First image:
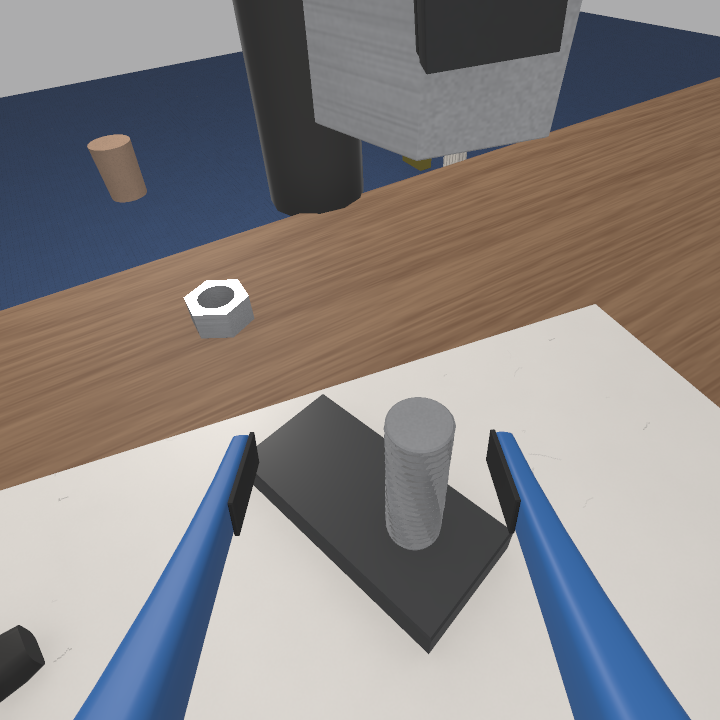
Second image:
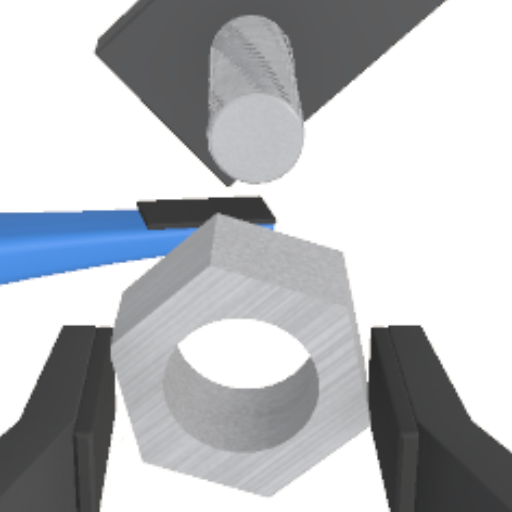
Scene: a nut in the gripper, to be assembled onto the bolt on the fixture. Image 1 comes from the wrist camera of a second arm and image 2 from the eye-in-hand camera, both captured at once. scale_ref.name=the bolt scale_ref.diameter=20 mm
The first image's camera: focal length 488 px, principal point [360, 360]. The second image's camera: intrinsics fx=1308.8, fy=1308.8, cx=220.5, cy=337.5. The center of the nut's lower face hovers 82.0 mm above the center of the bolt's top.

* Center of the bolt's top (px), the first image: [419, 422]
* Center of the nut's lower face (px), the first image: [435, 104]
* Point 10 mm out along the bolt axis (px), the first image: [421, 398]
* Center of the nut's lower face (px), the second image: [245, 327]
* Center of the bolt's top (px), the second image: [256, 140]
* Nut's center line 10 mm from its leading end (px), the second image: [242, 361]
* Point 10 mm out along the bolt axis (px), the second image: [257, 158]
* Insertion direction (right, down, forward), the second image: [0.00, -0.48, 0.88]
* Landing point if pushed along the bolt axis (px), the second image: [238, 133]
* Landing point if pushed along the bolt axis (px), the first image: [416, 433]
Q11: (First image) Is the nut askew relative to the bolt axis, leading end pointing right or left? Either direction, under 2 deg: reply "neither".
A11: neither
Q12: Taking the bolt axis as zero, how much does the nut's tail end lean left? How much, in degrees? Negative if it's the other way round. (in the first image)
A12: -1
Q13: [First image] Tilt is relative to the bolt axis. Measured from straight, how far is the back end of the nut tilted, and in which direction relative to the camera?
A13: 3°, toward the camera
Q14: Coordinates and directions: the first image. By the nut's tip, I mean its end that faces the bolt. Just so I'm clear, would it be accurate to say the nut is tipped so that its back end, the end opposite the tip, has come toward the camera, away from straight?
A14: Yes
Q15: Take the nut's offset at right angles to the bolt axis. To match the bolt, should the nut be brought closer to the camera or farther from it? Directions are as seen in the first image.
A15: Farther
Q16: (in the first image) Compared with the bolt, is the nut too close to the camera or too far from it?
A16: Too close
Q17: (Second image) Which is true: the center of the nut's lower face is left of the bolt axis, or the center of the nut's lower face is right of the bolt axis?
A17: Left
